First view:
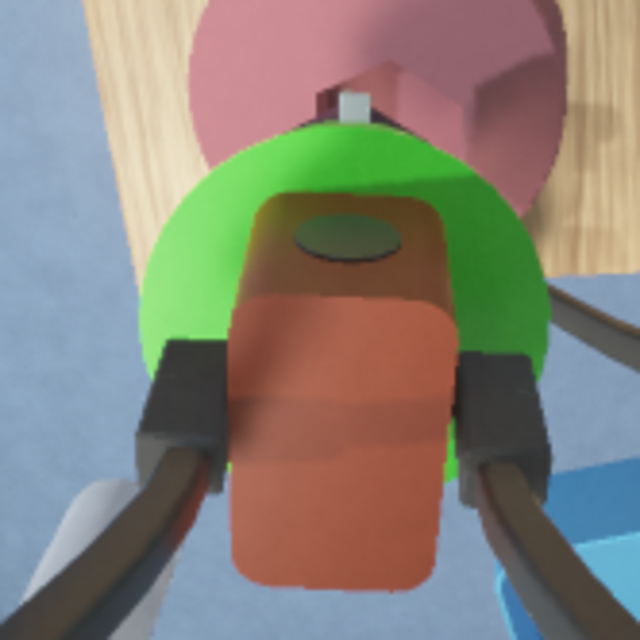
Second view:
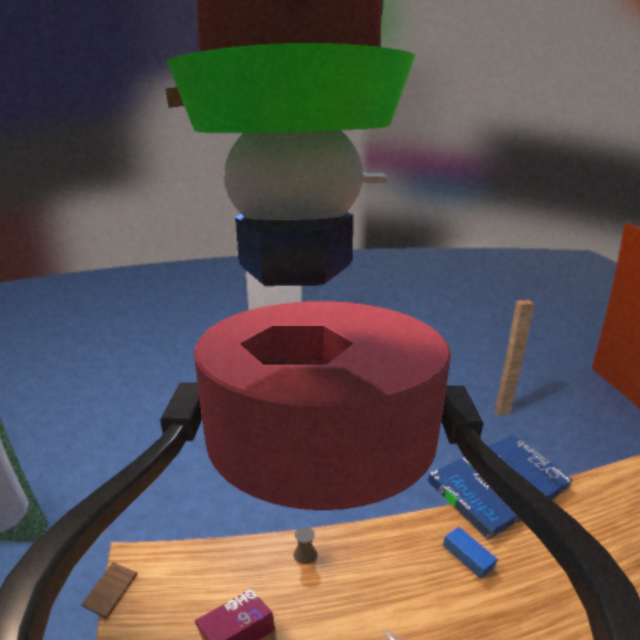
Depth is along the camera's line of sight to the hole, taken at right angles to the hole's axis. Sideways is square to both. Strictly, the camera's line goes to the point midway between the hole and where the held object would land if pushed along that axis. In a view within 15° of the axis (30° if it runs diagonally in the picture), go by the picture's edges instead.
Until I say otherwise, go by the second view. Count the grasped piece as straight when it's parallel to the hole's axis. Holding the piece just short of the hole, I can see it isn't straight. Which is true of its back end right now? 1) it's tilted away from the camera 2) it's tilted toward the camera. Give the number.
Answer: 2
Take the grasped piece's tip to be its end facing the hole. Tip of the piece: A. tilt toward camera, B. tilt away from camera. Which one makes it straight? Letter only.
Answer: A
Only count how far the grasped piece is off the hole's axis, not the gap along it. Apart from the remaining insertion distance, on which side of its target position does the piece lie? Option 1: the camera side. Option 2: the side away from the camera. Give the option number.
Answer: 2
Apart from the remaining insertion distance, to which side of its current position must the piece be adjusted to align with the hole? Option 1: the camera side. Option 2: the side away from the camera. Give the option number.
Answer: 1
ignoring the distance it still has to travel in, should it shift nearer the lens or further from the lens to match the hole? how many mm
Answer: nearer the lens, 2.6 mm
